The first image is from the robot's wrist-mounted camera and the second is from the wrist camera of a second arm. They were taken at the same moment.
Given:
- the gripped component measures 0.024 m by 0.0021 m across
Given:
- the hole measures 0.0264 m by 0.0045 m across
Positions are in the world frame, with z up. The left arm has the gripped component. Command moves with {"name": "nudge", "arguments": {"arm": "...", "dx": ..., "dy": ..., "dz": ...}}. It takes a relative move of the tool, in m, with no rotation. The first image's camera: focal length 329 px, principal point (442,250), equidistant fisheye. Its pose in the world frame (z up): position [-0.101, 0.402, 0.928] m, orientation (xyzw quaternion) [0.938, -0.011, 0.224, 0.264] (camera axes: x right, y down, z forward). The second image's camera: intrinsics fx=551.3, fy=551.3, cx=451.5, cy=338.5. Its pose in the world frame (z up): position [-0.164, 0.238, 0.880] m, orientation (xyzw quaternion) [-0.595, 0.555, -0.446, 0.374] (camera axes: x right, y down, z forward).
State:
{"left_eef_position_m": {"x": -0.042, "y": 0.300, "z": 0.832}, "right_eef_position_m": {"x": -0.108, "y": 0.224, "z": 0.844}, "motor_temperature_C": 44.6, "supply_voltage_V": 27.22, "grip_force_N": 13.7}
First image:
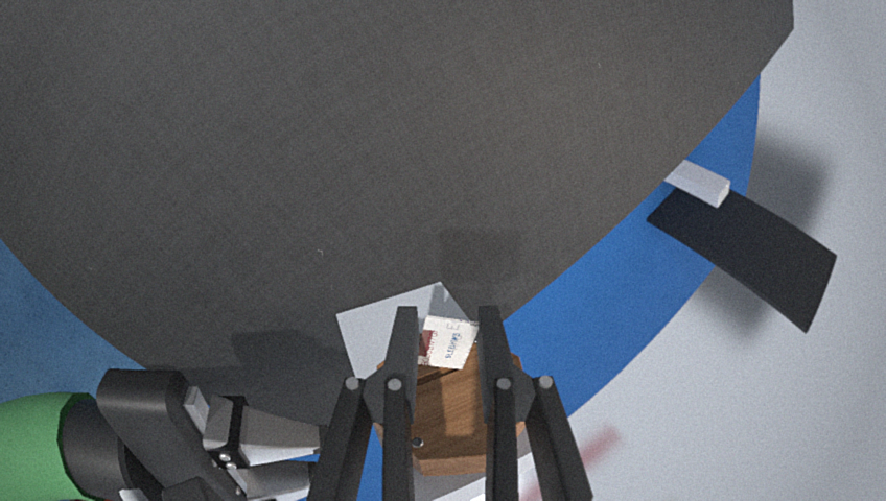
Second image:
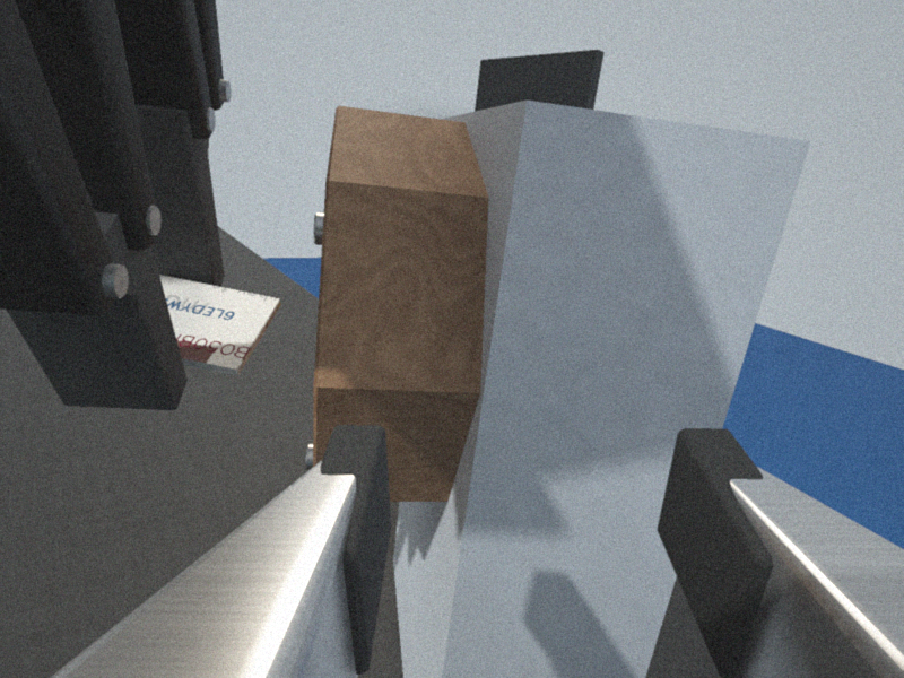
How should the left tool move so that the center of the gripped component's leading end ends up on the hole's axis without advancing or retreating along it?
{"name": "nudge", "arguments": {"arm": "left", "dx": 0.000, "dy": 0.000, "dz": -0.004}}
